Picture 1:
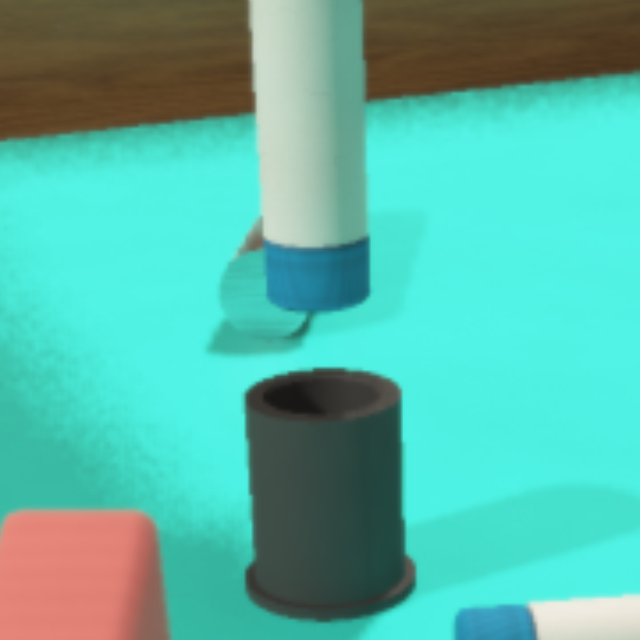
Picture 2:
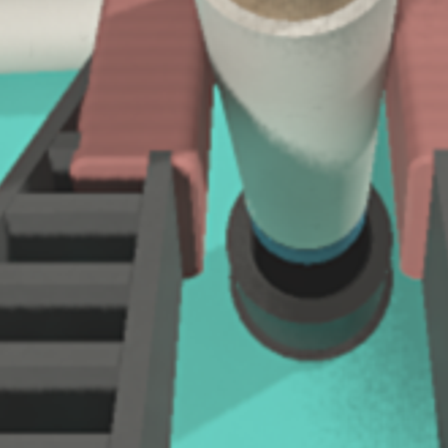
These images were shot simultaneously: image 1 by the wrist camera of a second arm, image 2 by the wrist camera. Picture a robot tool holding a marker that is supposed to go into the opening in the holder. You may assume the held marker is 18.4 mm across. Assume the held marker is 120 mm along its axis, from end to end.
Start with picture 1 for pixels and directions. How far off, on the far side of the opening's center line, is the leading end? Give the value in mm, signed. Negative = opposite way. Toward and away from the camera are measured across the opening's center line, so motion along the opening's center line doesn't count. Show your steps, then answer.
Leading end at (319, 299), opening at (322, 393)
Gap along the axis ≈ 18.2 mm
Pushed straight in, it lands at (323, 396)
Its miss has a component of 2.4 px toward the camera
Scale that way ≈ 1.86 px/mm
Offset = 2.4 / 1.86 = 1.3 mm
Answer: -1.3

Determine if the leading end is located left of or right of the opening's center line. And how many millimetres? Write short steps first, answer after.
Leading end at (319, 299), opening at (322, 393)
Gap along the axis ≈ 18.2 mm
Pushed straight in, it lands at (323, 396)
Its miss has a component of 0.7 px right
Scale that way ≈ 5.49 px/mm
Offset = 0.7 / 5.49 = 0.1 mm
Answer: Right, 0.1 mm
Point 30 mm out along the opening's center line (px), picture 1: (315, 232)
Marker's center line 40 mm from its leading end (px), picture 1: (308, 68)
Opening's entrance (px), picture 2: (309, 237)
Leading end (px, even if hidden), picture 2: (307, 205)
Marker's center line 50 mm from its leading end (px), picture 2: (302, 107)
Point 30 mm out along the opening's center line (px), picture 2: (307, 195)
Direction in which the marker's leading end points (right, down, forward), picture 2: [0.03, 0.38, 0.93]
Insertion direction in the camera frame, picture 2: [0.03, 0.38, 0.93]
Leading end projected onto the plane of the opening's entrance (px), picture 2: (308, 230)
